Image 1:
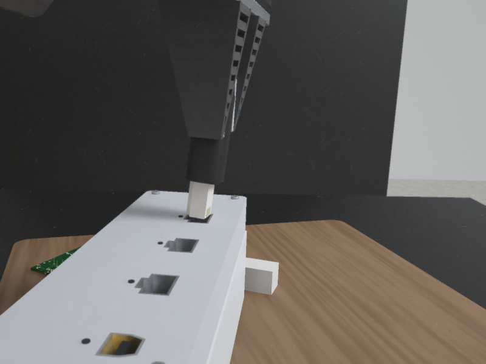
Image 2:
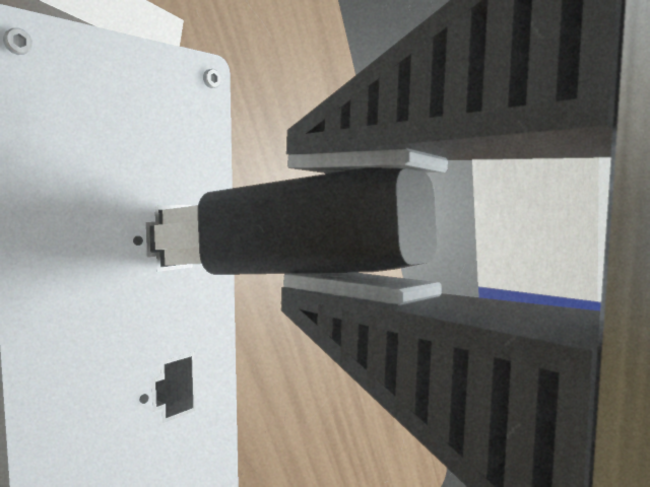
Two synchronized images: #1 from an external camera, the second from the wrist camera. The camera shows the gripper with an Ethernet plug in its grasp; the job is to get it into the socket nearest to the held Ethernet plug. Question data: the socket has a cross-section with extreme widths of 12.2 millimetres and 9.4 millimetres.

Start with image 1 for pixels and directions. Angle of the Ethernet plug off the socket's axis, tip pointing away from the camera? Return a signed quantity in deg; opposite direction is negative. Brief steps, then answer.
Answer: If it were straight, the Ethernet plug would be seen about 73° from end-on
It's seen about 78° from end-on
Its tail end leans 78 - 73 = 5° farther from the camera, so its tip points closer to the camera
So: -5
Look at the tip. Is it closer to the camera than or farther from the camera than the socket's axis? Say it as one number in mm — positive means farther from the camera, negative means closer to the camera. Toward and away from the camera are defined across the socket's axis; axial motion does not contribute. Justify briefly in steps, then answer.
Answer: Image 1: tip at x=200, y=215, socket at x=200, y=218
Image 2: tip at x=175, y=237, socket at x=174, y=237
Let g be the gap along the axis, d the offset away from image 1's camera, and s the offset to the right in image 1
s ≈ -0.3 mm
In image 1 it looks 1.0 mm out along the axis: 0.95 g + 0.3 d = 1.0
In image 2 it looks -0.1 mm across the axis (down is positive): -0.94 d - 0.33 s = -0.1
Solving: g = 1.0 mm, d = 0.2 mm
So: 0.2
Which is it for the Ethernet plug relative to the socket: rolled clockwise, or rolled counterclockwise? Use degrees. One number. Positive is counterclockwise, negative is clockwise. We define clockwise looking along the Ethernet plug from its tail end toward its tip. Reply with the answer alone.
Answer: -4
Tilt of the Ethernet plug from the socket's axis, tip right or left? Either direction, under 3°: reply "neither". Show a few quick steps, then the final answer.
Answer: Tip at x=200, y=215
30 mm back along its center line: x=209, y=145
If it were straight, that would be at x=201, y=145
The difference has a component of 8.0 px right
At about 2.43 px/mm, that's 8.0 / 2.43 = 3.3 mm
Its tail end leans asin(3.3 / 30) = 6° that way, so its tip points left
So: Left
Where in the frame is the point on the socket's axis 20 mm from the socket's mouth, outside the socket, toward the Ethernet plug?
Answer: x=201, y=172
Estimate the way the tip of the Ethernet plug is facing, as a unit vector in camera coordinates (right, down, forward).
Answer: [-0.14, 0.98, 0.13]
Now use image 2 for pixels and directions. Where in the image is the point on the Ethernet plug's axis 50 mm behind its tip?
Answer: x=381, y=220
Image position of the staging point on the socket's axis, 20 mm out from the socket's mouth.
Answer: x=234, y=243
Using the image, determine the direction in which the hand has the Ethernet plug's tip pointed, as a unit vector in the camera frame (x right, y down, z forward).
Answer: [-0.81, 0.05, 0.58]
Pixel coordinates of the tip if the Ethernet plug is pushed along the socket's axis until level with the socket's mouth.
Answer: x=173, y=237
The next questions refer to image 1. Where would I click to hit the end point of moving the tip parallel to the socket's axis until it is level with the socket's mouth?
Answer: x=199, y=217
